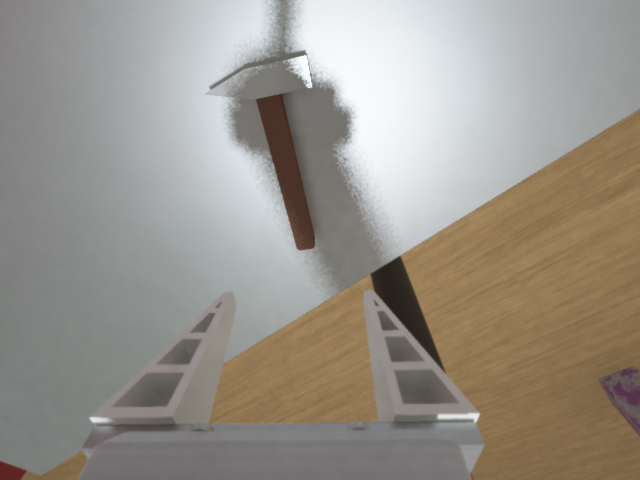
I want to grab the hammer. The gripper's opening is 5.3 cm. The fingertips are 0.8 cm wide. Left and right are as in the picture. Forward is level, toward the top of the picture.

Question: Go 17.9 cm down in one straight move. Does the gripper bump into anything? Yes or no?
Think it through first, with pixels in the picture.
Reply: Path of the gripper's tip: (299, 298) to (310, 162)
Height above the table: 18.6 cm to 0.6 cm
After 17.0 cm, a finger hits the hammer at (279, 161).
Answer: Yes
